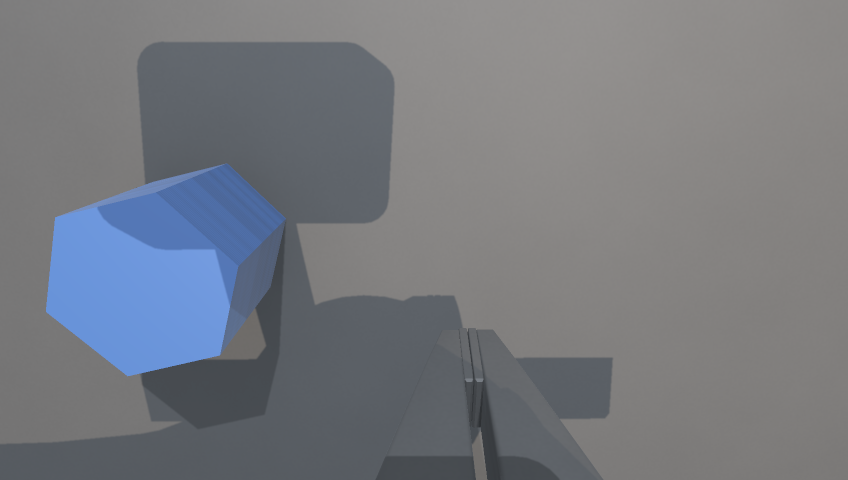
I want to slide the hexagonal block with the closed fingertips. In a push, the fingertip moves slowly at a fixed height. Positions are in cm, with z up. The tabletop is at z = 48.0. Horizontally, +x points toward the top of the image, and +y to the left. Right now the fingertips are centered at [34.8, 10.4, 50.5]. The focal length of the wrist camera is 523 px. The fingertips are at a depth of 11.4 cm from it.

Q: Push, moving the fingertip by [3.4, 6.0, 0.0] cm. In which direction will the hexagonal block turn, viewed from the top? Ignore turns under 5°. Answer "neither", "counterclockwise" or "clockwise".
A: counterclockwise

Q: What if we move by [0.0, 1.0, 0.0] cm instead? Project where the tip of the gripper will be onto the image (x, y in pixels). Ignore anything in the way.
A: [421, 350]

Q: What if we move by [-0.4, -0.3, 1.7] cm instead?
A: [488, 409]

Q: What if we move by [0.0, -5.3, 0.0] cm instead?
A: [707, 349]
